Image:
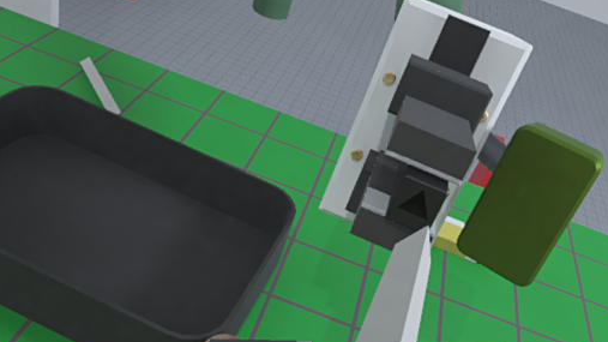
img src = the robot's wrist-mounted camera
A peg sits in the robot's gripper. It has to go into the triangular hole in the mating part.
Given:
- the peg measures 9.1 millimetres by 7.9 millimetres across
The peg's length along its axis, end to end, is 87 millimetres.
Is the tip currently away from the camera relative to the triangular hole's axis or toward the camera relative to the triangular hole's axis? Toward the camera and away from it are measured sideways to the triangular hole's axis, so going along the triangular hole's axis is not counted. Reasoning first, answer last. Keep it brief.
Tip at [418, 244], triangular hole at [415, 205]
Gap along the axis ≈ 29.0 mm
Pushed straight in, it lands at [424, 194]
Its miss has a component of 12.4 px toward the camera
Scale that way ≈ 3.28 px/mm
Offset = 12.4 / 3.28 = 3.8 mm
=> toward
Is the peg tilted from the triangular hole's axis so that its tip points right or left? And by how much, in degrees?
2° right
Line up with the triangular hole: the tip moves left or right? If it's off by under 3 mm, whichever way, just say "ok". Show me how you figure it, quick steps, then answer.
Tip at [418, 244], triangular hole at [415, 205]
Gap along the axis ≈ 29.0 mm
Pushed straight in, it lands at [424, 194]
Its miss has a component of 7.0 px right
Scale that way ≈ 3.66 px/mm
Offset = 7.0 / 3.66 = 1.9 mm
=> ok
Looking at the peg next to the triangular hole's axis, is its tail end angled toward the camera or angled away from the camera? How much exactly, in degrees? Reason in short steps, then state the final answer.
If it were straight, the peg would be seen about 28° from end-on
It's seen about 17° from end-on
Its tail end leans 28 - 17 = 11° toward the camera, so its tip points away from the camera
=> 11° toward
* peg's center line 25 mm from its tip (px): [408, 280]
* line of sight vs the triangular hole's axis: 25°
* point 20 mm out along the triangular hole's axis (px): [410, 239]
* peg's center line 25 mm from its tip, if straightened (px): [410, 304]
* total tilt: 12°
